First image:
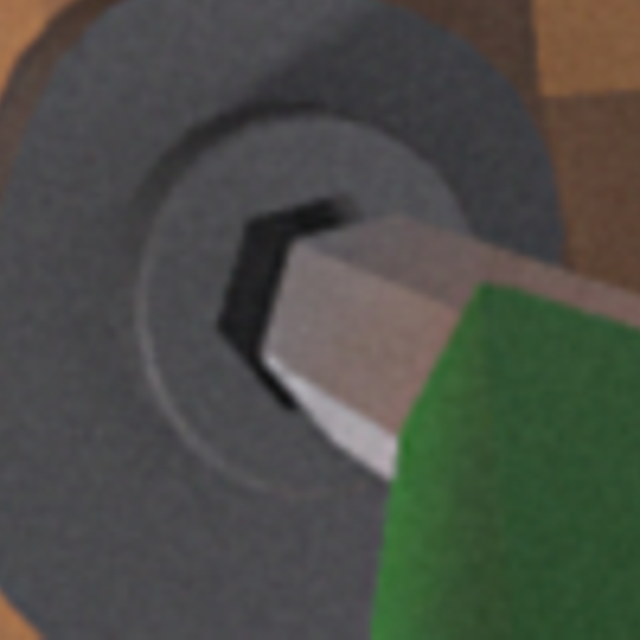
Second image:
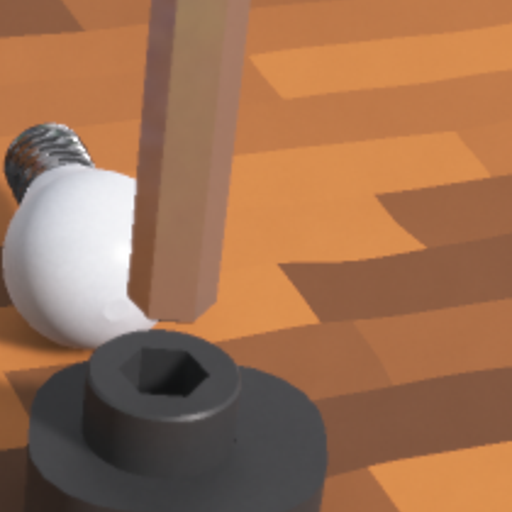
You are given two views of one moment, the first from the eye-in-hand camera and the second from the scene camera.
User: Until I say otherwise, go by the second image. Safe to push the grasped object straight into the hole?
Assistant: Yes. It's lined up and straight, so slide it straight in.
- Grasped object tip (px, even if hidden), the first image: (363, 324)
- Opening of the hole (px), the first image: (316, 301)
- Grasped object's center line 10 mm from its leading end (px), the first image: (420, 353)
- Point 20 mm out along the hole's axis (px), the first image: (424, 355)
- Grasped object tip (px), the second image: (170, 303)
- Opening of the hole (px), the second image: (164, 371)
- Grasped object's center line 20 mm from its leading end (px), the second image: (186, 144)
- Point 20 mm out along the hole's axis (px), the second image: (179, 220)
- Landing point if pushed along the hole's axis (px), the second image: (164, 371)
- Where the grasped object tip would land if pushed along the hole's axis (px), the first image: (316, 301)
